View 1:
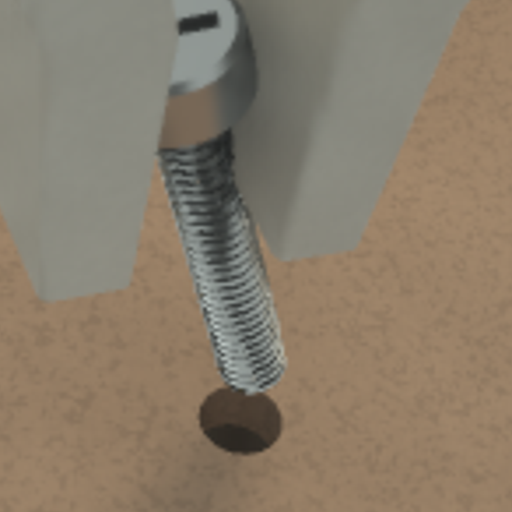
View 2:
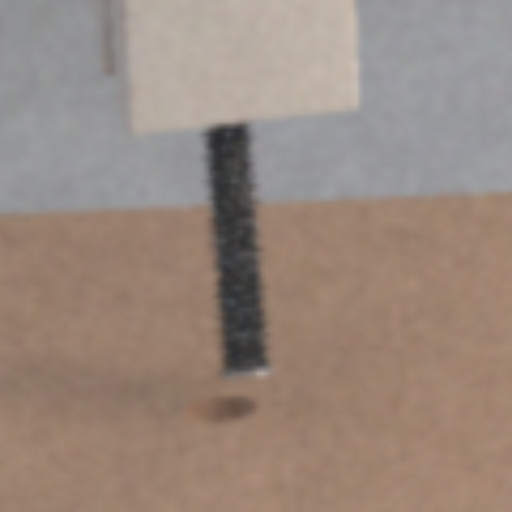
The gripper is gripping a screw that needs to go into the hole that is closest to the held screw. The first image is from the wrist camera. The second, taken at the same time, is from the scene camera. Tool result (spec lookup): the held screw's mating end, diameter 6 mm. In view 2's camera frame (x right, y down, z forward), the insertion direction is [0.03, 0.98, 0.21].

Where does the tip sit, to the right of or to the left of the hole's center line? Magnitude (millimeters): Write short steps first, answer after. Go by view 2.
Tip at (247,376), hole at (220,409)
Gap along the axis ≈ 3.6 mm
Pushed straight in, it lands at (249,411)
Its miss has a component of 28.7 px right
Scale that way ≈ 10.42 px/mm
Offset = 28.7 / 10.42 = 2.8 mm
So: right, 2.8 mm
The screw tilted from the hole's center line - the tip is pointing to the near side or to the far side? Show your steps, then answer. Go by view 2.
If it were straight, the screw would be seen about 71° from end-on
It's seen about 88° from end-on
Its tail end leans 88 - 71 = 17° to the far side, so its tip points to the near side
So: near side
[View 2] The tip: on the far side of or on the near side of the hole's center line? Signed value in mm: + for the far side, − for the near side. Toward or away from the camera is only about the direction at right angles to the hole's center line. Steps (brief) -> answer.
View 2: tip at (247,376), hole at (220,409)
View 1: tip at (253,367), hole at (240,419)
Let g be the gap along the axis, d the offset away from view 2's camera, and s the offset to the right in view 2
s ≈ 2.8 mm
In view 2 it looks 2.9 mm out along the axis: 0.95 g + 0.33 d = 2.9
In view 1 it looks 0.1 mm across the axis (right is positive): -0.91 d - 0.42 s = 0.1
Solving: g = 3.5 mm, d = -1.4 mm
So: -1.4
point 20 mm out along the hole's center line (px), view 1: (273,266)
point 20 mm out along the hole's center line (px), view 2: (206,212)
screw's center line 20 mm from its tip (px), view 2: (230,170)
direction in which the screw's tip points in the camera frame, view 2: [0.09, 0.99, -0.07]
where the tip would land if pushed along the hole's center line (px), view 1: (247,392)
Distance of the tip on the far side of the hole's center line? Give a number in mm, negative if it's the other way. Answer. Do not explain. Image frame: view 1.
3.1
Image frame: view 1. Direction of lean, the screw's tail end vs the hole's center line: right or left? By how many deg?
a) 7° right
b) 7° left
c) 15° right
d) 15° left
d
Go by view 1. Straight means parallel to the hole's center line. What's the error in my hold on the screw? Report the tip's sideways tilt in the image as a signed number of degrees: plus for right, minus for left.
15°
